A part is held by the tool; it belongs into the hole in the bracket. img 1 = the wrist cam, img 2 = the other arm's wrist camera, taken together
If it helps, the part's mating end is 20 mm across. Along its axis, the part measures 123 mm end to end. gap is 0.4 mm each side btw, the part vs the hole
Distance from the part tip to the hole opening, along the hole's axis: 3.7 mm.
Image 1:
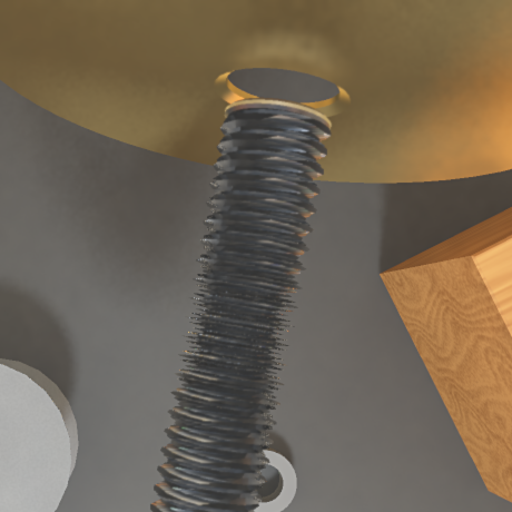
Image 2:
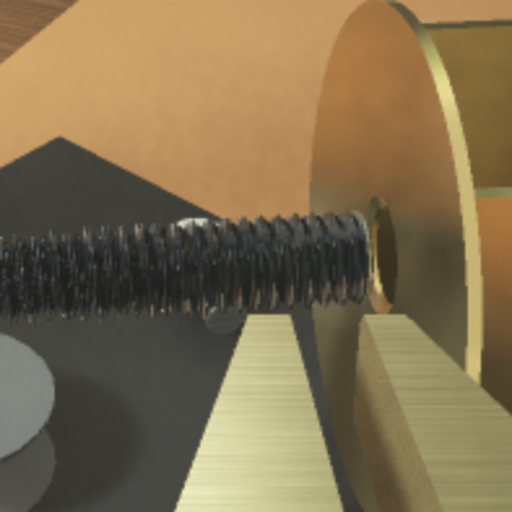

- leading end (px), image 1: (277, 115)
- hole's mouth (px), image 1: (280, 95)
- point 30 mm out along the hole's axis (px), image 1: (251, 258)
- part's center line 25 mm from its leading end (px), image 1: (252, 251)
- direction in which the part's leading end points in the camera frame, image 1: [0.18, -0.98, 0.00]
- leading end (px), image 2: (361, 257)
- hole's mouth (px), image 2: (379, 256)
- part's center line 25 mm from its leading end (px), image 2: (241, 264)
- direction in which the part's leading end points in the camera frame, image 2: [0.99, -0.07, 0.09]
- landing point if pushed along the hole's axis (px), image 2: (379, 256)
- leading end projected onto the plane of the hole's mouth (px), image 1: (281, 95)
